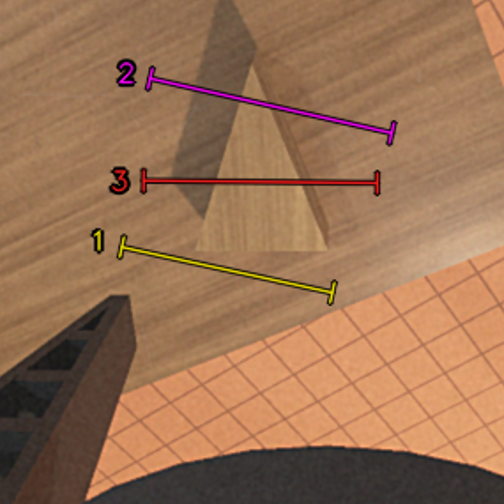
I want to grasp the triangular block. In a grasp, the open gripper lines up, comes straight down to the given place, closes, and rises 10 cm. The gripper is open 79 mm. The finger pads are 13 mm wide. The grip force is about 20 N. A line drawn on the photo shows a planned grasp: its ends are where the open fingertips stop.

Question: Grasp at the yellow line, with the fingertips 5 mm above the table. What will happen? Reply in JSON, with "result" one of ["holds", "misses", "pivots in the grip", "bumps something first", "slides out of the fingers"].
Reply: {"result": "misses"}
